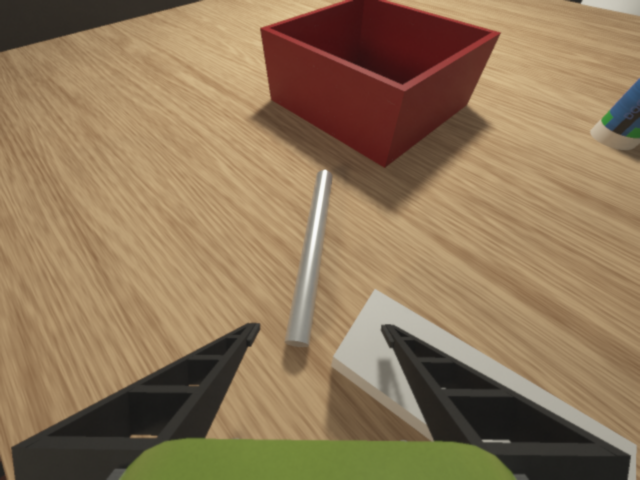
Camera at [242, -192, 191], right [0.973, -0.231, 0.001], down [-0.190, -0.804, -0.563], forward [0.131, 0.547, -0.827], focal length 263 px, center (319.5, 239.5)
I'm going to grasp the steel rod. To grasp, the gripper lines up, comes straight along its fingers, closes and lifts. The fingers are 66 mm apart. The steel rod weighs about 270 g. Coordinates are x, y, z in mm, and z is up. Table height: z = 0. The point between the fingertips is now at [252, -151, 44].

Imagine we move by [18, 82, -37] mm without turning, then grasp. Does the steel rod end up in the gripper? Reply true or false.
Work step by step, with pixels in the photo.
Open fingertips: [279, 238] and [357, 239]
Their height above the table: 8 mm
Way in: clear.
The fingers overlap it by 13 mm from their tips.
Width at the pads: 16 mm
Once gripped, the pads press on it about 5° from head-on.
Weight: about 270 g
Center of mass: [313, 243]
The pads can hold that.
Answer: true

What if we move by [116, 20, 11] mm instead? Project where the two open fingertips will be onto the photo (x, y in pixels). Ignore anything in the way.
[443, 244] and [551, 245]
